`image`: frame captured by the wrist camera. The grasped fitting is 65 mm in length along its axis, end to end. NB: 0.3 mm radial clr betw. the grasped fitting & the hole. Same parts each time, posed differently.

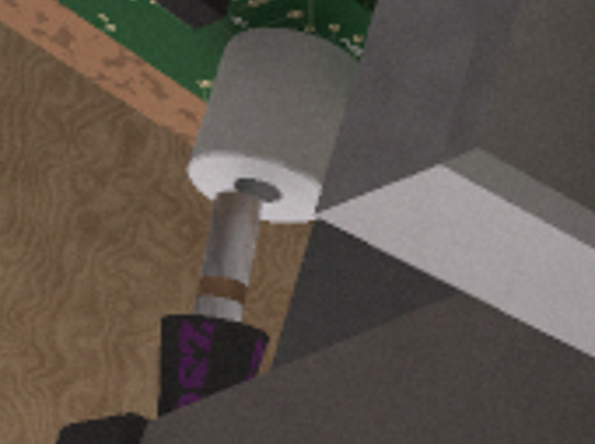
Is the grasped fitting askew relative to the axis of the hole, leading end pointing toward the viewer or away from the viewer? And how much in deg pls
Toward, 5 degrees
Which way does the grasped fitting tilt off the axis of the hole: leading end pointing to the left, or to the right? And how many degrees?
Left, 7 degrees
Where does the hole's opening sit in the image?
[257, 190]
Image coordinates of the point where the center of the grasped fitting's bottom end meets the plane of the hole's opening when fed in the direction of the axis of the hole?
[251, 159]

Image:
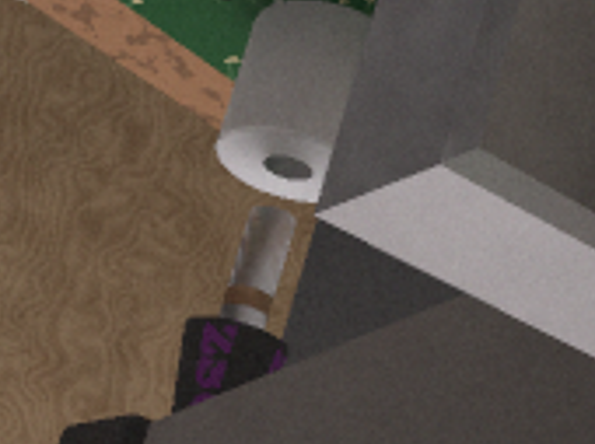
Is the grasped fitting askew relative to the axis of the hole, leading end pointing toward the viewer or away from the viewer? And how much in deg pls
0 degrees
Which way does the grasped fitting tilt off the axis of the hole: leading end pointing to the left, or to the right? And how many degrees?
0 degrees
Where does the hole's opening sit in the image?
[288, 168]
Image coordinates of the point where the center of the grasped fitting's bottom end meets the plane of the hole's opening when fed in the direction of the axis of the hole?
[288, 168]

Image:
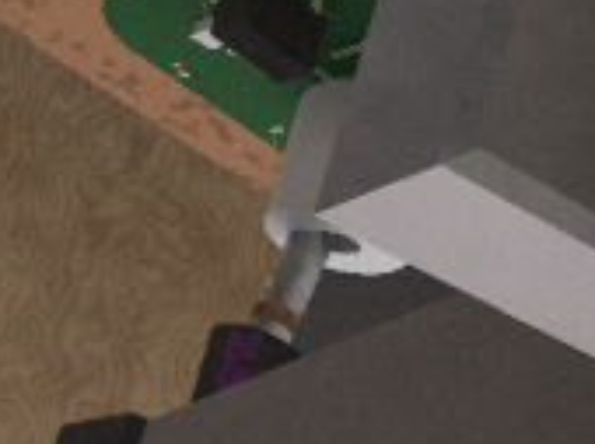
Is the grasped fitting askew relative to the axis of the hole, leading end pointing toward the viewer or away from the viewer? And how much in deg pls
Away, 6 degrees
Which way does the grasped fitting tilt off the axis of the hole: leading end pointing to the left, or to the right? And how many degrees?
Right, 7 degrees
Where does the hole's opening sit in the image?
[335, 242]
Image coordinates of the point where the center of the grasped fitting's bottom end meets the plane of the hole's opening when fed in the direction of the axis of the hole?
[310, 238]

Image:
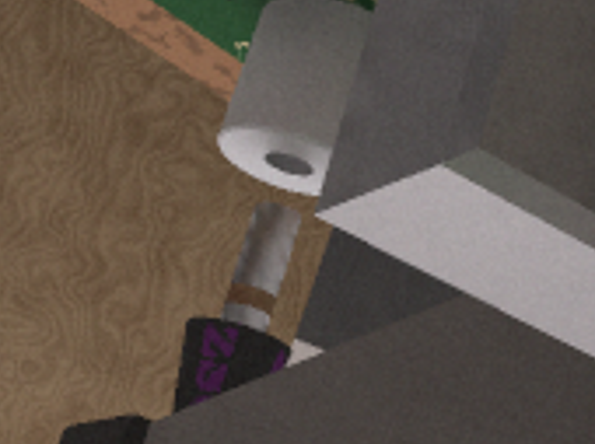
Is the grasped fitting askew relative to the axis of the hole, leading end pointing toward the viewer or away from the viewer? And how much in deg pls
Away, 1 degree
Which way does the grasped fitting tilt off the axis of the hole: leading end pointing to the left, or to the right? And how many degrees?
Left, 2 degrees
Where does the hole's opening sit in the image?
[288, 164]
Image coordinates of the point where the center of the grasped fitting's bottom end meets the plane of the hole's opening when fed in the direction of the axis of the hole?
[296, 158]

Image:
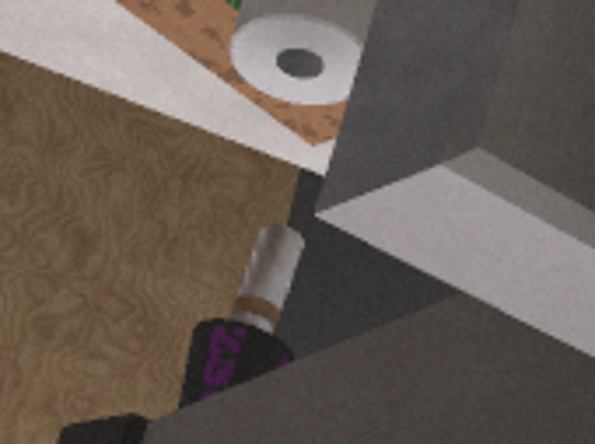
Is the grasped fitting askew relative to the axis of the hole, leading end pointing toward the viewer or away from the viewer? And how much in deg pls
Away, 3 degrees
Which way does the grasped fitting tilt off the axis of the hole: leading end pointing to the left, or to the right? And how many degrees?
Right, 5 degrees
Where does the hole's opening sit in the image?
[299, 63]
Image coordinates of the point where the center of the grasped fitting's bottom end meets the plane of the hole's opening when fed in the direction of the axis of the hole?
[319, 83]

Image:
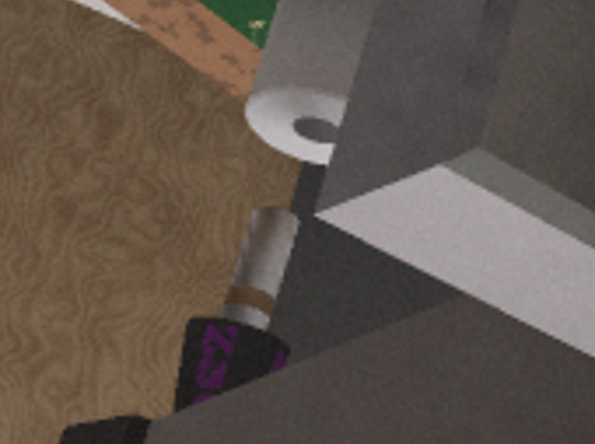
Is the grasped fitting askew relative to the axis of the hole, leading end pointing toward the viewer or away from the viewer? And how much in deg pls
Toward, 1 degree
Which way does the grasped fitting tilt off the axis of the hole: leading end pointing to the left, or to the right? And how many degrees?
0 degrees
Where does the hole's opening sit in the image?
[317, 130]
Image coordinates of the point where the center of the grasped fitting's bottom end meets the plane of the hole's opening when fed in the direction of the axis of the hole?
[303, 127]
